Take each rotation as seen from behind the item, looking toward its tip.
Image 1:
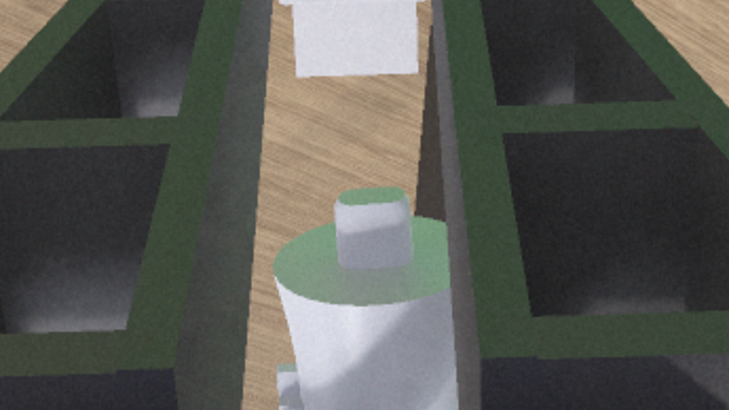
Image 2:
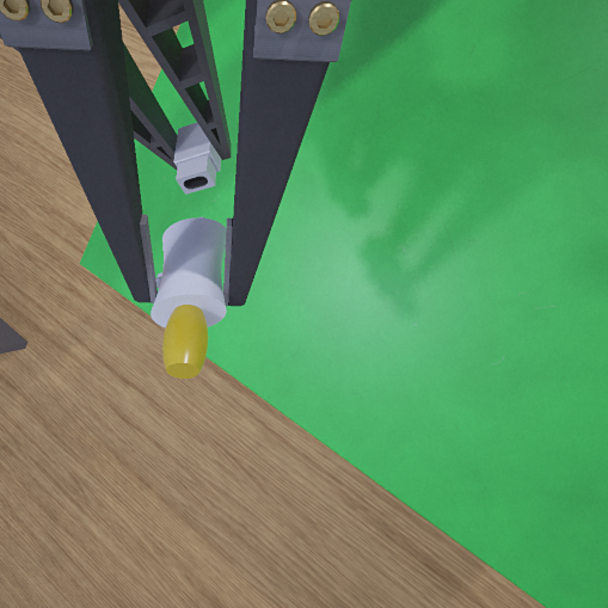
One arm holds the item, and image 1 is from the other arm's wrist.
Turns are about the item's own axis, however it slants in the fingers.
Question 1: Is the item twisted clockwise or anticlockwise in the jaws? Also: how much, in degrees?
22° anticlockwise
